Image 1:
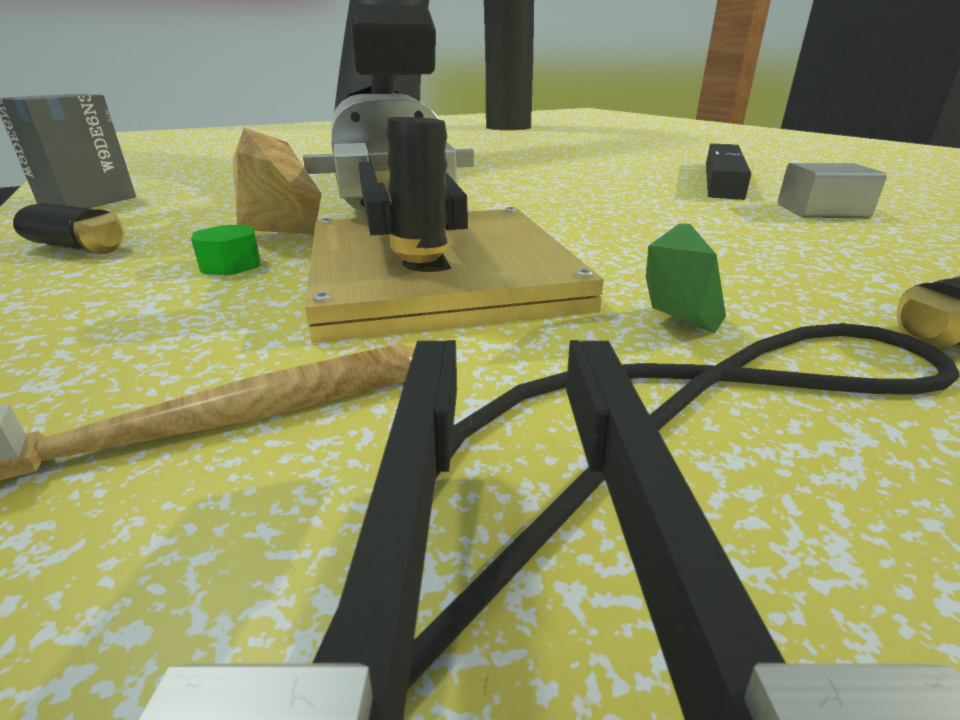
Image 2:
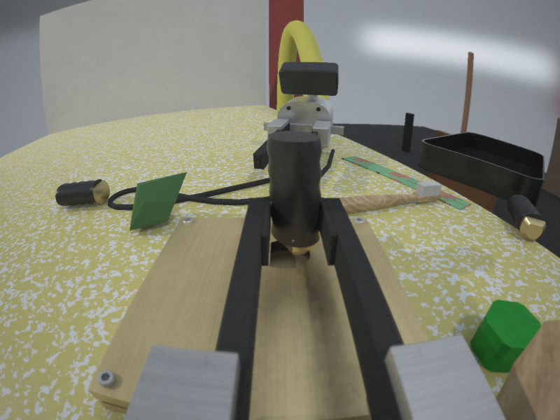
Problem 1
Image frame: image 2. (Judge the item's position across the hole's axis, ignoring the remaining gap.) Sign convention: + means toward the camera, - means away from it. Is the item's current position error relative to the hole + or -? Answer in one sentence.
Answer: The error is -.

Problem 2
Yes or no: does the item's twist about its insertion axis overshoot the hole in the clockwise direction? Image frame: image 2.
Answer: No

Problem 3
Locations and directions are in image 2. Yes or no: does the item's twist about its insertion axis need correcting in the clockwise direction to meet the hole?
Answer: Yes

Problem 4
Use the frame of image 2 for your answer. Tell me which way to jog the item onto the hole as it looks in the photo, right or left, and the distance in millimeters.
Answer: Left, 4.5 millimeters

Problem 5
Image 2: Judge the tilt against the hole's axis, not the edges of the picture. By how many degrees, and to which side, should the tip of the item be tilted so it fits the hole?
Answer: 2° to the left
